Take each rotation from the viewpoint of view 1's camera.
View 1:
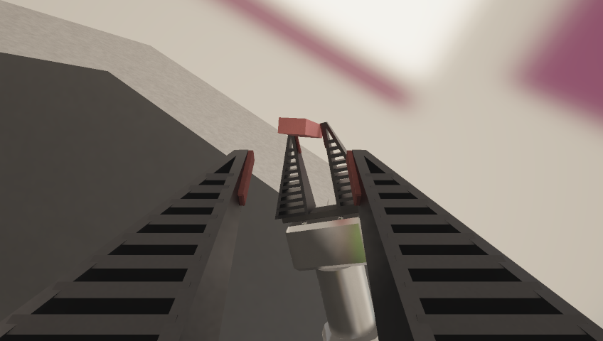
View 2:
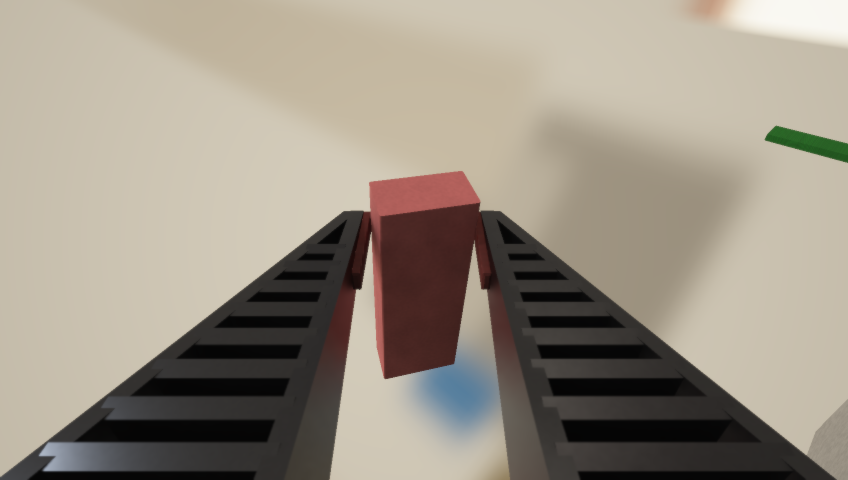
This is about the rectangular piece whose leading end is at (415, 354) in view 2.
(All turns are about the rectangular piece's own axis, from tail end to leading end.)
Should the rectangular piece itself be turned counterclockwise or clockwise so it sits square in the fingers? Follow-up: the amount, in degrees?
16° counterclockwise
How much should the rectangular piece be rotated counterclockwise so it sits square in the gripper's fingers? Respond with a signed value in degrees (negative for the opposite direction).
16
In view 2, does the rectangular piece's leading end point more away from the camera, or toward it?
away
